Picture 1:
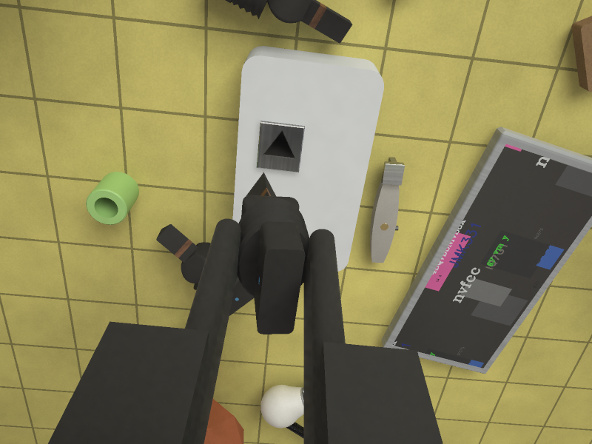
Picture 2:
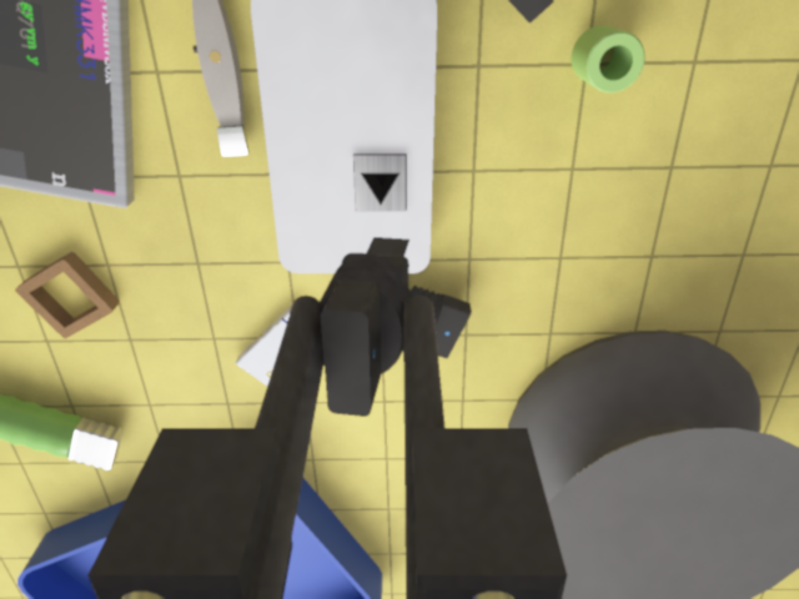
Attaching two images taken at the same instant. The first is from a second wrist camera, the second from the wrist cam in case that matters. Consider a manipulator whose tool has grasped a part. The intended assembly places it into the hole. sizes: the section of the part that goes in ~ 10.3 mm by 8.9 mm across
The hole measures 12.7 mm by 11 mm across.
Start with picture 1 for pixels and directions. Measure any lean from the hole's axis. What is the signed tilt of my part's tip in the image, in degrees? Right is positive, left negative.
-9°
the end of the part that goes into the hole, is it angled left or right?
left
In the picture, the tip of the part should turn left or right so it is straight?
right
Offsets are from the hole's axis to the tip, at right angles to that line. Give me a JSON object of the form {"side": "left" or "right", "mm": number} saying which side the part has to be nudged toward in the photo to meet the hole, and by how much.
{"side": "right", "mm": 5}
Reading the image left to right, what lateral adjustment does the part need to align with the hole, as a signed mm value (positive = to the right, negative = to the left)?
+5 mm
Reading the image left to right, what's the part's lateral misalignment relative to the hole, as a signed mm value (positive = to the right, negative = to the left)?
-5 mm
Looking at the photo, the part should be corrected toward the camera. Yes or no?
No
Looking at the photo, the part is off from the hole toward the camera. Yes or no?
Yes
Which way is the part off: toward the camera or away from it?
Toward the camera, 3 mm.
